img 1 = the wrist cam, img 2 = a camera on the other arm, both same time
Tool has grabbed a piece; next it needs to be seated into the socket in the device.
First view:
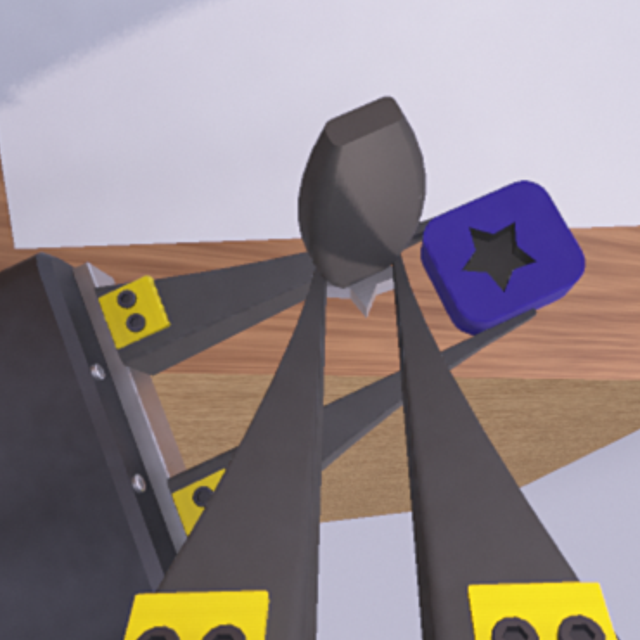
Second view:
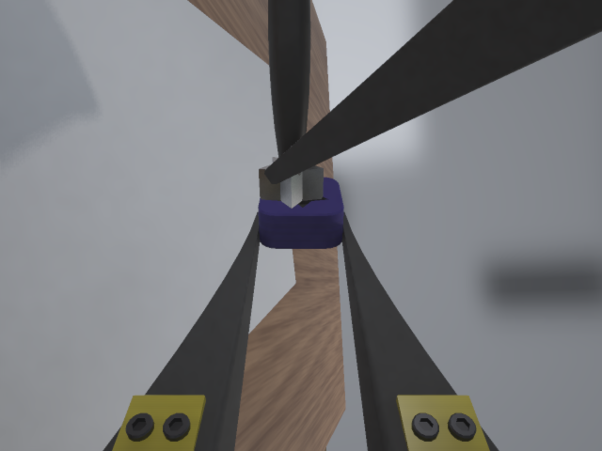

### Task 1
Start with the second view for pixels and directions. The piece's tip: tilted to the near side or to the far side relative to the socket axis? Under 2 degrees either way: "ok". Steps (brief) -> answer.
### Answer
If it were straight, the piece would be seen about 66° from end-on
It's seen about 67° from end-on
Its back end leans 67 - 66 = 1° to the far side, so its tip points to the near side
Final answer: ok

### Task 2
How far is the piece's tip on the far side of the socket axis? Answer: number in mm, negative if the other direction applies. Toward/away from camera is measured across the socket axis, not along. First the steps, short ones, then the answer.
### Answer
The second view: tip at (291, 195), socket at (302, 196)
The first view: tip at (360, 281), socket at (497, 254)
Let g be the gap along the axis, d the offset away from the second view's camera, and s the offset to the right in the second view
s ≈ -4.1 mm
In the second view it looks 0.2 mm out along the axis: 0.91 g + 0.41 d + 0.01 s = 0.2
In the first view it looks -28.5 mm across the axis (right is positive): 0.6 d + 0.8 s = -28.5
Solving: g = 19.2 mm, d = -42.0 mm
Final answer: -42.0
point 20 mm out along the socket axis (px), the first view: (510, 228)
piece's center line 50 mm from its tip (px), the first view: (362, 202)
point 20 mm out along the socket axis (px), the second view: (302, 151)
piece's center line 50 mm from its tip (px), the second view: (289, 20)
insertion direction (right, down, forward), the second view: [0.00, 0.88, 0.48]
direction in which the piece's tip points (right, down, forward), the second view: [0.00, 0.89, 0.46]
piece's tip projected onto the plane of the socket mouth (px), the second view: (292, 246)
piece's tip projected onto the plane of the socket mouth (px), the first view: (361, 301)

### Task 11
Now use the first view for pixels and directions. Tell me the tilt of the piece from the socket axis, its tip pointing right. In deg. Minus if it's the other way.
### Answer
-1

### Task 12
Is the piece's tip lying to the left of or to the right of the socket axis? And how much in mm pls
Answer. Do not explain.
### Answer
left, 34.2 mm
